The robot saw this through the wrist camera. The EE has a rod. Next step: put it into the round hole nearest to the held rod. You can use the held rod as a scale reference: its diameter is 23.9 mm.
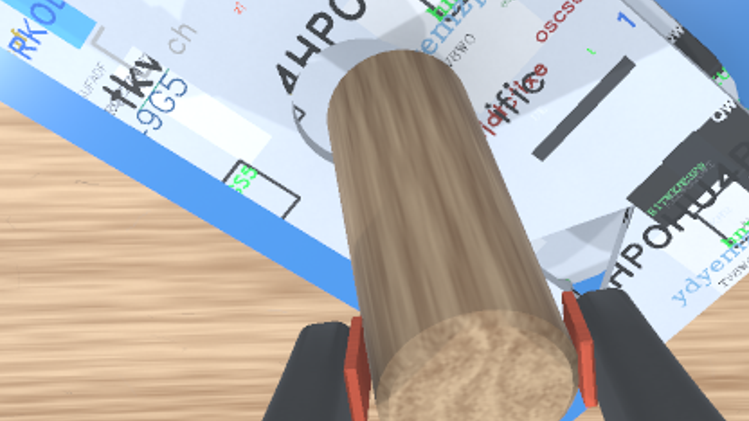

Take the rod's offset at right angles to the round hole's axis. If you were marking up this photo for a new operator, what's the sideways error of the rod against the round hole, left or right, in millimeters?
Right, 5.5 mm
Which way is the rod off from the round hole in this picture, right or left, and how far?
Right, 5.5 mm
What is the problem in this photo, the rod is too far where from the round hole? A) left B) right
B
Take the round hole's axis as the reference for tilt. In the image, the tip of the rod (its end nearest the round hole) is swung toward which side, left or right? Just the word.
left
